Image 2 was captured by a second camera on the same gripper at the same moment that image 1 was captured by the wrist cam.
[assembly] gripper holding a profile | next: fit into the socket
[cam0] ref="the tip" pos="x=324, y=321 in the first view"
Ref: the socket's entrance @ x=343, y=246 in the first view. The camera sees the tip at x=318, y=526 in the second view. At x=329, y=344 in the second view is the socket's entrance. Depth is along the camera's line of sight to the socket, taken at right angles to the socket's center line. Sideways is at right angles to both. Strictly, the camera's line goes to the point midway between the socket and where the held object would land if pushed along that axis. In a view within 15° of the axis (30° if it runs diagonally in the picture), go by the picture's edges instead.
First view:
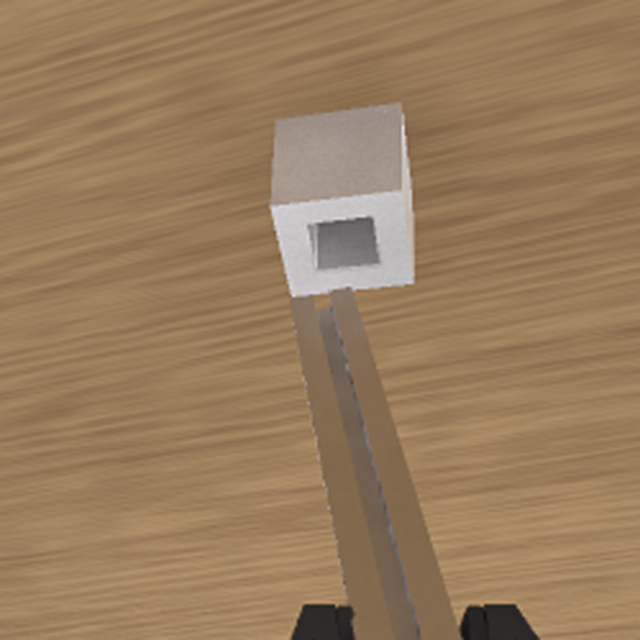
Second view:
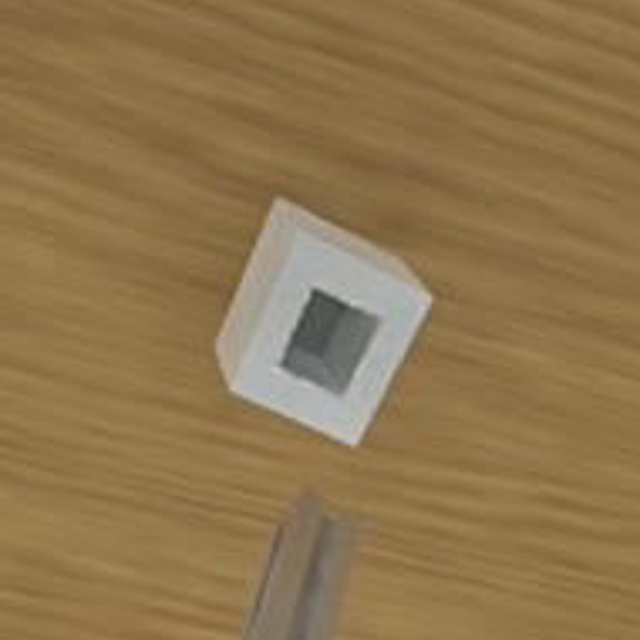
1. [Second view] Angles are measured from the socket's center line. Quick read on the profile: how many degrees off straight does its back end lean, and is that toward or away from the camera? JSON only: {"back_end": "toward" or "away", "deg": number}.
{"back_end": "away", "deg": 7}

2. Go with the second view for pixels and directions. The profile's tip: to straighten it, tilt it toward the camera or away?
Away, by 7°.

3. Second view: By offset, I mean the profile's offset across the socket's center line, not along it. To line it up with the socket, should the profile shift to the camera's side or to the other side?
the camera's side

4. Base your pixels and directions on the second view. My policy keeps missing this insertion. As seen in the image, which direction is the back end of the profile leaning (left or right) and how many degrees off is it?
Left, 26 degrees

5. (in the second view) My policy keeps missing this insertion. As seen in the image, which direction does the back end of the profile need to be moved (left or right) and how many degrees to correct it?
Right, 26 degrees
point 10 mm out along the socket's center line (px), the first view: x=342, y=286
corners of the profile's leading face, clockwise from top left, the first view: x=288, y=298, x=351, y=286, x=360, y=344, x=299, y=356
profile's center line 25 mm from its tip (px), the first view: x=340, y=385
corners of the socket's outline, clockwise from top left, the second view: x=314, y=287, x=381, y=320, x=343, y=398, x=277, y=368
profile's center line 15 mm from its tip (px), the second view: x=295, y=602
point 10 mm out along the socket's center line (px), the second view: x=341, y=365
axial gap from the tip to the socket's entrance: 32.0 mm
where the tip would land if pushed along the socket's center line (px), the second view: x=284, y=444
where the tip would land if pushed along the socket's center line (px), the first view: x=329, y=181

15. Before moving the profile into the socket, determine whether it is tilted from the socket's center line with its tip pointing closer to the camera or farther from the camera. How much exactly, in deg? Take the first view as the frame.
27 deg farther

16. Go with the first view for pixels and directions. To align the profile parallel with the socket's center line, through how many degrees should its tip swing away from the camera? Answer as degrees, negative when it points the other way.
-27
